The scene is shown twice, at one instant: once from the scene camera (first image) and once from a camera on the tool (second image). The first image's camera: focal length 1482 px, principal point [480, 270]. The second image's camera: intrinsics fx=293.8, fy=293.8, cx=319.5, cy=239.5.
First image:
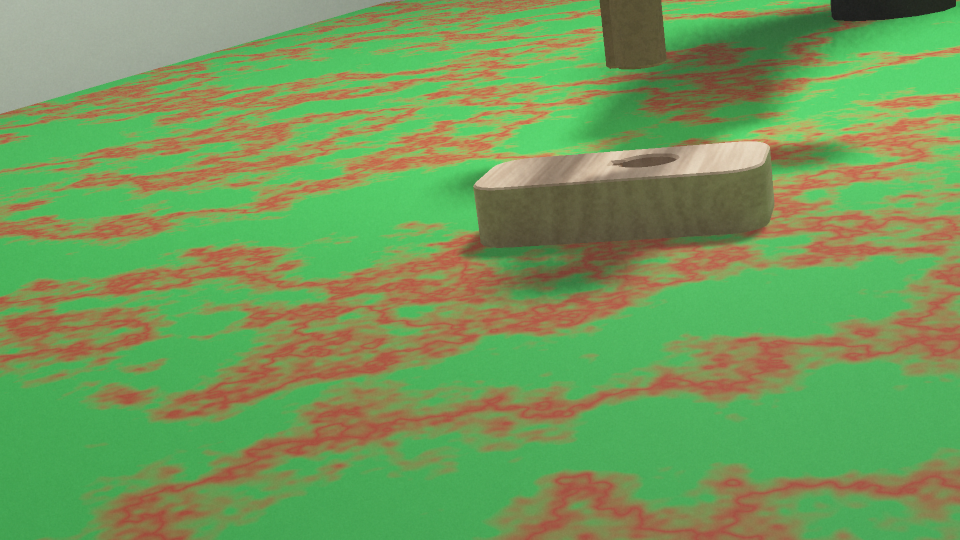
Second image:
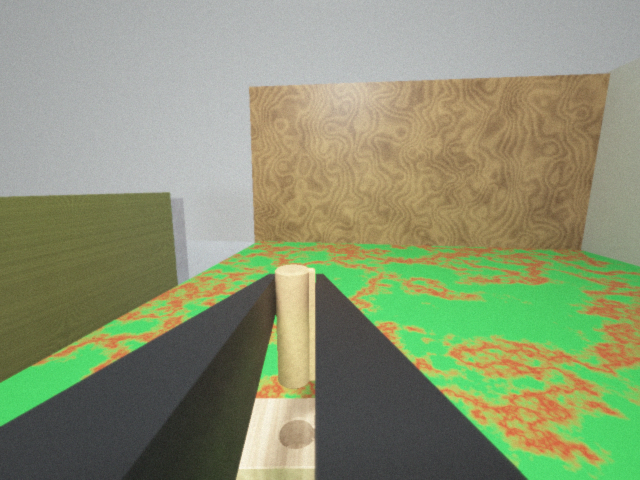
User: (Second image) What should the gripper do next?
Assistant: Move the held workpiece 1.1 mm right. Then push it straight in.
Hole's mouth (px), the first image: [647, 160]
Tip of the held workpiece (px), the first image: [641, 65]
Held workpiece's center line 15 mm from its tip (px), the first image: [636, 19]
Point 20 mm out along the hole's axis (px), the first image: [641, 100]
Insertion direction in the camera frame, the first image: [0.13, 0.96, 0.26]
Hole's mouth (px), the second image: [297, 432]
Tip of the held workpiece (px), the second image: [294, 379]
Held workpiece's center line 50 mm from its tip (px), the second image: [292, 288]
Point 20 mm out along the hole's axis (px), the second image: [296, 399]
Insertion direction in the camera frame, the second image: [0.00, 0.98, 0.18]
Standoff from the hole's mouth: 31.6 mm
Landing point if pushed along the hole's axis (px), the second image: [294, 431]
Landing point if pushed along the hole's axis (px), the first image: [650, 160]
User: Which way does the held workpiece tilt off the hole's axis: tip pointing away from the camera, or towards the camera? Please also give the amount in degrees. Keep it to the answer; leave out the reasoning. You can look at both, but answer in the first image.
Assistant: 0 deg
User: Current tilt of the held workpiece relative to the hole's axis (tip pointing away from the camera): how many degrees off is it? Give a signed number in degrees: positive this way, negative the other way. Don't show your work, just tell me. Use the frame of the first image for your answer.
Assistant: 0
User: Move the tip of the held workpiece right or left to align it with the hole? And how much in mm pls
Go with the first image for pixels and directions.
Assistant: Left, 1.1 mm
